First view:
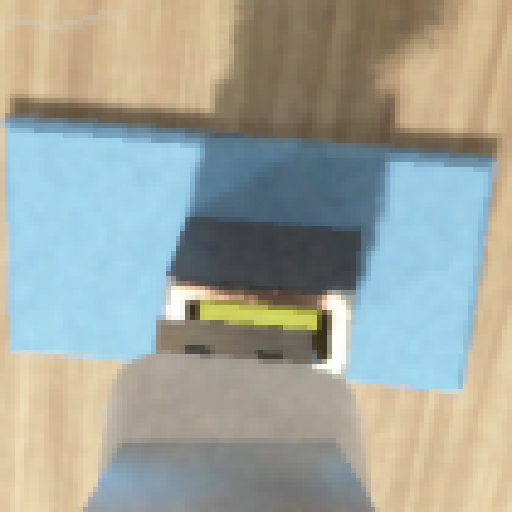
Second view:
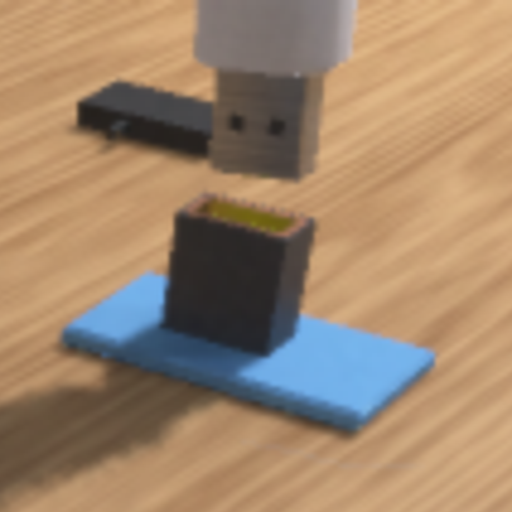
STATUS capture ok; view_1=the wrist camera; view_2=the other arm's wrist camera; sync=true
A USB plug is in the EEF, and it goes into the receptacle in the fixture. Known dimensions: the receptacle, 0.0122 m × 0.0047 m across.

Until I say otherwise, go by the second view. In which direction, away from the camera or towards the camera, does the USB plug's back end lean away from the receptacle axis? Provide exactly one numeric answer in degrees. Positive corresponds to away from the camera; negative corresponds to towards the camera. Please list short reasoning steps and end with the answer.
If it were straight, the USB plug would be seen about 70° from end-on
It's seen about 73° from end-on
Its back end leans 73 - 70 = 3° away from the camera, so its tip points towards the camera
Final answer: 3
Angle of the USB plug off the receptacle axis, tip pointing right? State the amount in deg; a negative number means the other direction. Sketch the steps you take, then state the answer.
Tip at [262, 171]
10 mm back along its center line: [269, 79]
If it were straight, that would be at [276, 81]
The difference has a component of 7.7 px left
At about 8.77 px/mm, that's 7.7 / 8.77 = 0.9 mm
Its back end leans asin(0.9 / 10) = 5° that way, so its tip points right
Final answer: 5
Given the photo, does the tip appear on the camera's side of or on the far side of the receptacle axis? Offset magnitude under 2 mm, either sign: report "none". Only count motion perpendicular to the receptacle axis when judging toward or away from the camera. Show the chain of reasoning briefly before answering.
The second view: tip at [262, 171], receptacle at [245, 215]
The first view: tip at [231, 349], receptacle at [256, 330]
Let g be the gap along the axis, d the offset away from the second view's camera, and s the offset to the right in the second view
s ≈ 1.1 mm
In the second view it looks 4.8 mm out along the axis: 0.93 g + 0.36 d = 4.8
In the first view it looks 1.8 mm out along the axis: 0.4 g + 0.77 d + 0.5 s = 1.8
Solving: g = 5.7 mm, d = -1.3 mm
Final answer: none
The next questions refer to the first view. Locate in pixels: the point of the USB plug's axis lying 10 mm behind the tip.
[232, 407]
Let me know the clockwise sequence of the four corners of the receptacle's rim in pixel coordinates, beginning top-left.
[182, 295], [334, 309], [329, 364], [180, 351]
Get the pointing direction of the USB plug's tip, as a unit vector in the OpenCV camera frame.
[0.00, -0.57, 0.82]
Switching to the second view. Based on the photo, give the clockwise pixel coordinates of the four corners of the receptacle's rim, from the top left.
[192, 210], [211, 198], [300, 220], [281, 233]
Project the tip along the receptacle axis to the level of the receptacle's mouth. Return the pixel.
[254, 220]
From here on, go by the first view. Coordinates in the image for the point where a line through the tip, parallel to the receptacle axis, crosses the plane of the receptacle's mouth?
[239, 320]
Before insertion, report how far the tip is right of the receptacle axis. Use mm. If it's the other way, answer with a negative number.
-1.6
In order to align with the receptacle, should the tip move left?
No
